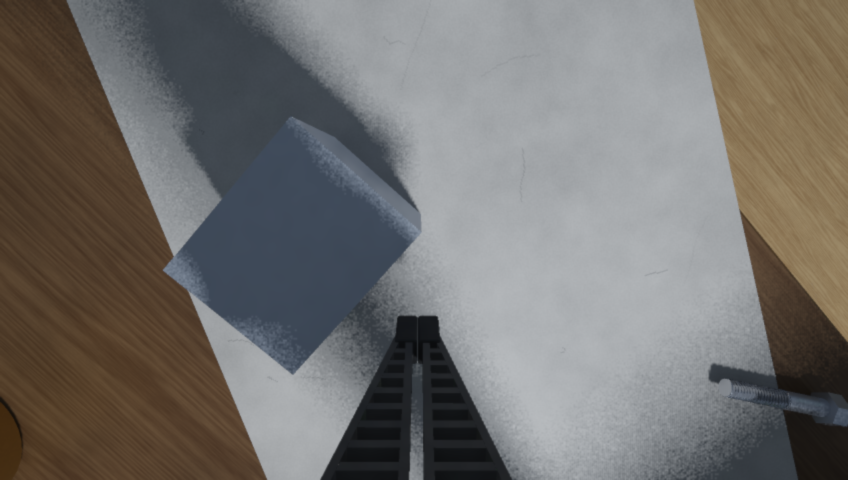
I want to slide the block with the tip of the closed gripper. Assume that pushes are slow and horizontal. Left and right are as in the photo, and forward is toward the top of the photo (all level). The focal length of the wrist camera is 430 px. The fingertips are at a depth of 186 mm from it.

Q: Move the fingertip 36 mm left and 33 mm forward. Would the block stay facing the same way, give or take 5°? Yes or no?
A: Yes

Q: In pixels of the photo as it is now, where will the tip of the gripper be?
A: [331, 252]
